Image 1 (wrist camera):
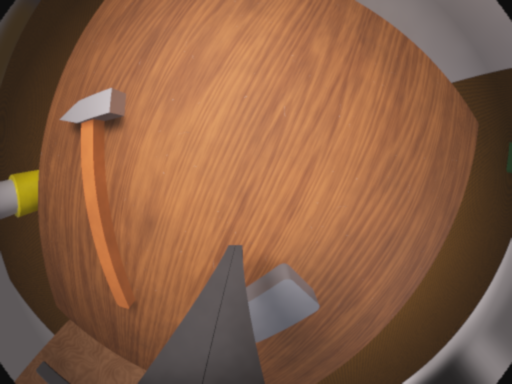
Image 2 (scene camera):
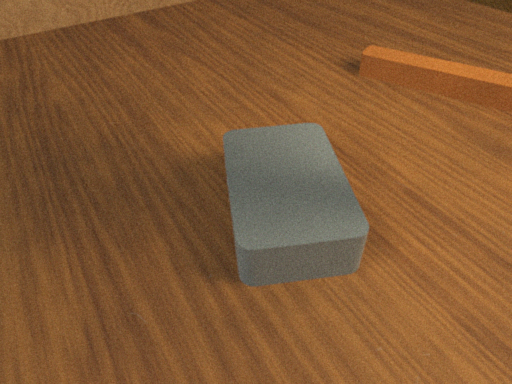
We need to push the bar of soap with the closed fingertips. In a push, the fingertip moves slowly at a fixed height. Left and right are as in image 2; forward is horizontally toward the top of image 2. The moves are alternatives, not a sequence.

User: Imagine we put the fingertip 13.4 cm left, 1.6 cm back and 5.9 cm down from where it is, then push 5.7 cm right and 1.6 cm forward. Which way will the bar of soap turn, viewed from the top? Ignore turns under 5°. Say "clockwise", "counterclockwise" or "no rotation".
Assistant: counterclockwise

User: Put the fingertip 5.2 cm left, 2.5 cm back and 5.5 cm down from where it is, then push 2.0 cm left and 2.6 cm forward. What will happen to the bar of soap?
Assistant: It slides along with almost no turn.

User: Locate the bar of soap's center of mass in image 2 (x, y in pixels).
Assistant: [285, 194]
